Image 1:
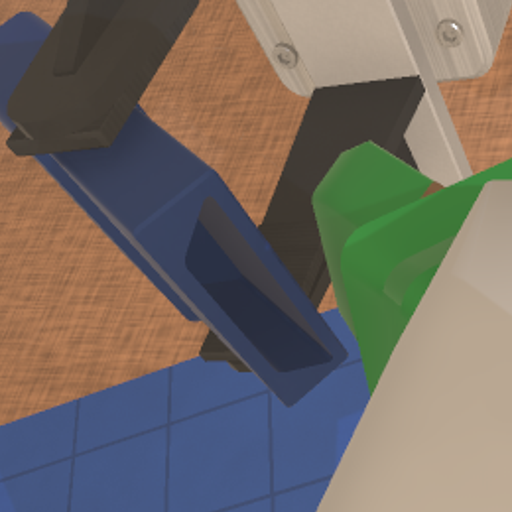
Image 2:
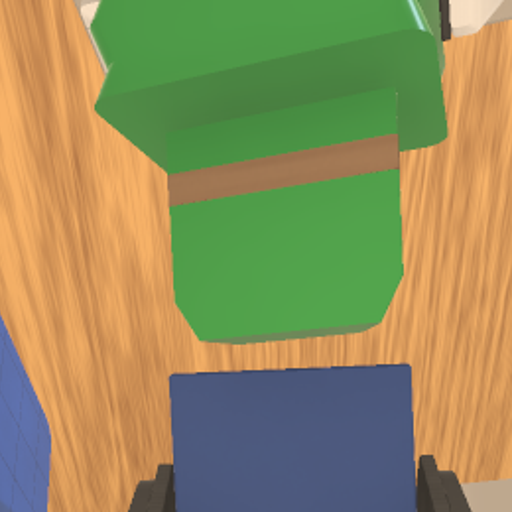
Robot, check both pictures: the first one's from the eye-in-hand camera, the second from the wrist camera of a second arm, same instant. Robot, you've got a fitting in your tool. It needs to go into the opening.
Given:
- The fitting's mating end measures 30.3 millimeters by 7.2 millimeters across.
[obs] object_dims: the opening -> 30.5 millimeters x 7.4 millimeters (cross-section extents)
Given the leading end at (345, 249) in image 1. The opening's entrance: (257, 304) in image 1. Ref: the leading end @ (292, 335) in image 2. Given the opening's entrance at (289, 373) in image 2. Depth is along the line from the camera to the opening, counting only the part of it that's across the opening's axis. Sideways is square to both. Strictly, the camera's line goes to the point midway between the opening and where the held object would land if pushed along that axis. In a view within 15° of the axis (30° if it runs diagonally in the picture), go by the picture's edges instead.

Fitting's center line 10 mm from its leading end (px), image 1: (390, 284)
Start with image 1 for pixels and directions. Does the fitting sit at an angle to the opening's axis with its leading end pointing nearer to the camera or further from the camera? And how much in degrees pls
0 degrees
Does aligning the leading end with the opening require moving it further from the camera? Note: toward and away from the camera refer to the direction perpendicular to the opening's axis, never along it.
No
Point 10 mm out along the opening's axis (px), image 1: (297, 341)
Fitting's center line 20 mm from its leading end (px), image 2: (285, 180)
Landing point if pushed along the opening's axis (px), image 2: (293, 361)
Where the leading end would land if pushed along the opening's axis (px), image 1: (331, 239)
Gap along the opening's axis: 3.3 mm
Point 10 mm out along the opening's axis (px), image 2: (286, 306)
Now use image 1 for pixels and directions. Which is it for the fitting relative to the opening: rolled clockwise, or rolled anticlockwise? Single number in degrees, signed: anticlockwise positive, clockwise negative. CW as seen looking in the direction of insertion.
-18
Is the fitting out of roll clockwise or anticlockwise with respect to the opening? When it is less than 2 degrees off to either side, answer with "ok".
Clockwise
